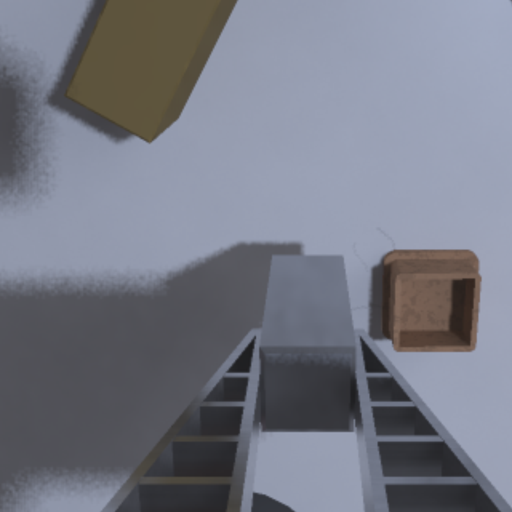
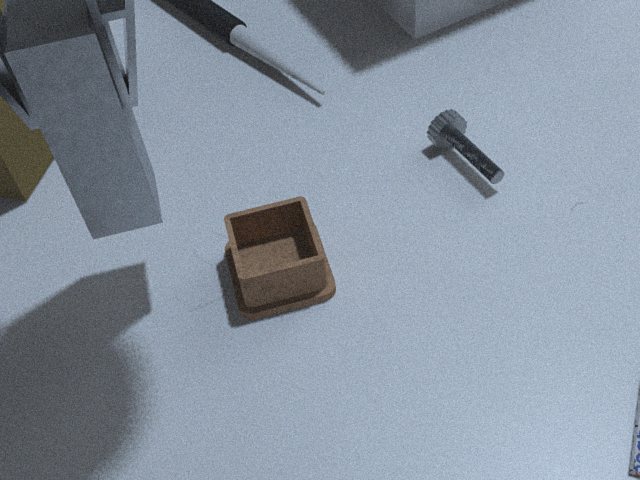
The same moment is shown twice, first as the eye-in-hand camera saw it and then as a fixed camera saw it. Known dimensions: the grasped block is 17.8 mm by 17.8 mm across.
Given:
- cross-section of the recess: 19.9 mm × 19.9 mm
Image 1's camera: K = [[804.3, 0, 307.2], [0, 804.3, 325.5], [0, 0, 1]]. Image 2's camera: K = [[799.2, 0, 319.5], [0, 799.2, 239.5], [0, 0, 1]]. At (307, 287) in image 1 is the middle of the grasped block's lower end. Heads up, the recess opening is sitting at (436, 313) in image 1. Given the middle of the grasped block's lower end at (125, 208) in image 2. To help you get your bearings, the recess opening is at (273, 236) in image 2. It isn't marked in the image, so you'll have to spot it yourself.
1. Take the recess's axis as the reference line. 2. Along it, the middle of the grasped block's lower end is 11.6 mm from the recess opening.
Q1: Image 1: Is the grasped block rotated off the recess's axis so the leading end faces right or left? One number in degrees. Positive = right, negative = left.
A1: 0
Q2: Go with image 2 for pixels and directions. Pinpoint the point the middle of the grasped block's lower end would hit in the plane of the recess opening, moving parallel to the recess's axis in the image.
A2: (137, 236)
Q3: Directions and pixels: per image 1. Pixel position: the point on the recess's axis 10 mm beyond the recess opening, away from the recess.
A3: (442, 326)
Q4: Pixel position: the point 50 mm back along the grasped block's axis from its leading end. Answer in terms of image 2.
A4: (62, 52)
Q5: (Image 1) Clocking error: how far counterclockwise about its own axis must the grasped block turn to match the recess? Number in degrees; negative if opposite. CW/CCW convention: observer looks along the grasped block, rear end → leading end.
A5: 0
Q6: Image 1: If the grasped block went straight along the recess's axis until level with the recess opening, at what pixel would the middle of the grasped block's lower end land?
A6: (307, 273)
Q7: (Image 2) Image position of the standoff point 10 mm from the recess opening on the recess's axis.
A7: (268, 211)
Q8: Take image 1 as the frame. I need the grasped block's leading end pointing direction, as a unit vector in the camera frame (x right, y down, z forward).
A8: [0.00, -0.37, 0.93]
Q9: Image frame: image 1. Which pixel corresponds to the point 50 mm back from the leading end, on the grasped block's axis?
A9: (307, 370)
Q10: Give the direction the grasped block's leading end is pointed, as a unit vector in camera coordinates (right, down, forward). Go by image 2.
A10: [0.08, 0.62, 0.78]
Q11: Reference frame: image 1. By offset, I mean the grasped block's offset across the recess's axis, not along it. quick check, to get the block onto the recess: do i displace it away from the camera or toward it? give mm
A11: away from the camera, 19.5 mm
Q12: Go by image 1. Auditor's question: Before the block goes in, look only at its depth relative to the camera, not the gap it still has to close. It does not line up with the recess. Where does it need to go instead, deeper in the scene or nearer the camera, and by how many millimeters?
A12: Deeper in the scene, 19.5 mm
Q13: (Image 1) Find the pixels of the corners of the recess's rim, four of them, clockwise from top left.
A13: (401, 279), (475, 278), (470, 346), (399, 346)
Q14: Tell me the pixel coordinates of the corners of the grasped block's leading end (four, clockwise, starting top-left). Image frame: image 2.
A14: (93, 193), (152, 179), (159, 223), (97, 238)
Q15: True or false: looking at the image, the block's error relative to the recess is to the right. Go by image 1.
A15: False
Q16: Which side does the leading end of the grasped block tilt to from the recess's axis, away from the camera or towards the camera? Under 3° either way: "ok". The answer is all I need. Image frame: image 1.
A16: ok
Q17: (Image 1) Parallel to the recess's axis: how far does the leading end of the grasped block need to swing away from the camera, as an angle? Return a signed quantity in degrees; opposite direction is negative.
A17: 0
